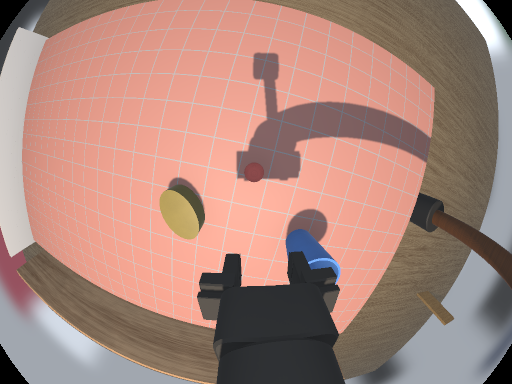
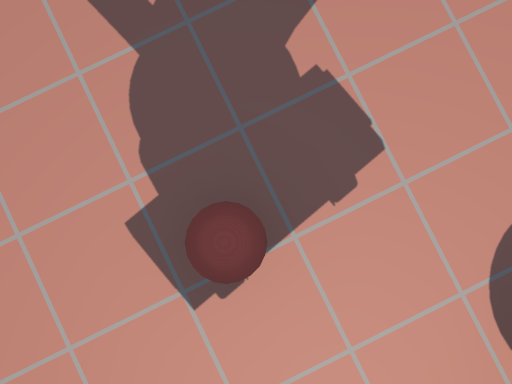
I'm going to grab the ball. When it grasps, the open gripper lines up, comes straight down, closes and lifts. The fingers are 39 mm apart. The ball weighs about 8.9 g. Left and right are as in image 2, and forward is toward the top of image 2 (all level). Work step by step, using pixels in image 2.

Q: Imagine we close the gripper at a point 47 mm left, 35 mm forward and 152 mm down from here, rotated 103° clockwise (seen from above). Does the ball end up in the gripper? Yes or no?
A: Open fingertips: (177, 202) and (225, 296)
Their height above the table: 18 mm
Way in: clear.
The fingers overlap it by 12 mm from their tips.
Width at the pads: 29 mm
Once gripped, the pads press on it about 10° from head-on.
Weight: about 8.9 g
Center of mass: (226, 242), 6 mm horizontally from the middle of where it's gripped
The pads can hold that.
Answer: Yes
